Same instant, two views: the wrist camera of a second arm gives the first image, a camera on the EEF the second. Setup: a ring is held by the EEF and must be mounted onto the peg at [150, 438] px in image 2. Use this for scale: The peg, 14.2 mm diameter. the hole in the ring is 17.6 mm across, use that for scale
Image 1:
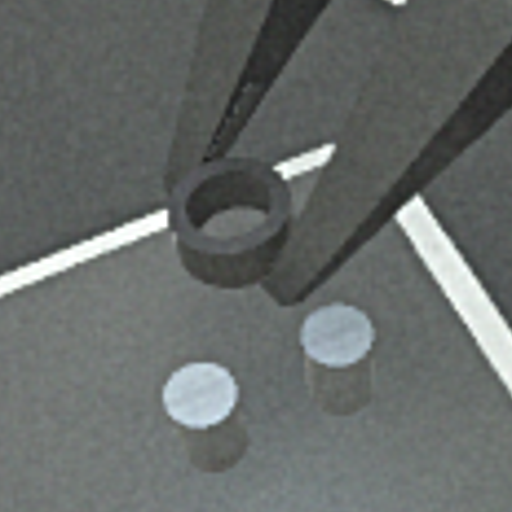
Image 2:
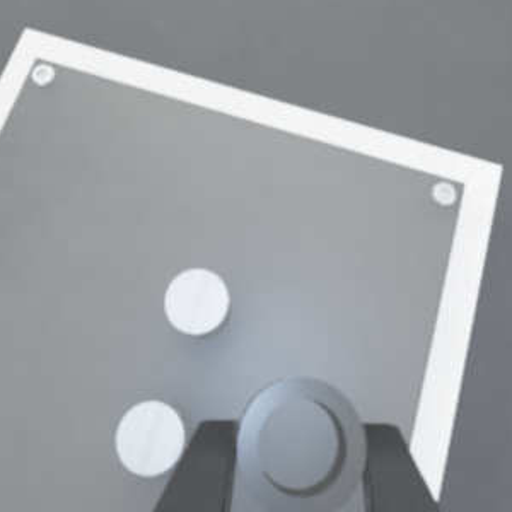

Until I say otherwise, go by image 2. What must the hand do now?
Tilt the ring's back end 3° left, pivoting on its leading end. Move the ring 31 mm left. Then slide it straight on.
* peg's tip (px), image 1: (337, 334)
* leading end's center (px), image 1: (237, 240)
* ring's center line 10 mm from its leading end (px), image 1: (230, 210)
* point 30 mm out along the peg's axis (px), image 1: (328, 247)
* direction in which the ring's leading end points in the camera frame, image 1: [0.01, 0.61, 0.79]
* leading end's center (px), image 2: (296, 442)
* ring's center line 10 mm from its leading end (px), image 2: (301, 445)
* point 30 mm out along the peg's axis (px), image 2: (122, 451)
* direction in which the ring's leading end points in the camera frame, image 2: [-0.06, 0.38, 0.92]
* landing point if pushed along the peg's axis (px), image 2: (296, 441)
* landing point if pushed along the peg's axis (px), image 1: (238, 242)
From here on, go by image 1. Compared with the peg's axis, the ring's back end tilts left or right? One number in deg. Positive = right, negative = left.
-2
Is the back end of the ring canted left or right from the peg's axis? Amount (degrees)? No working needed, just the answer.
left, 2°
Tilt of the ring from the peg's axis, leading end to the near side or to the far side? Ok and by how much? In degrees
near side, 2°
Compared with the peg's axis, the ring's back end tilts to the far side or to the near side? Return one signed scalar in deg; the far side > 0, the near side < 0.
2
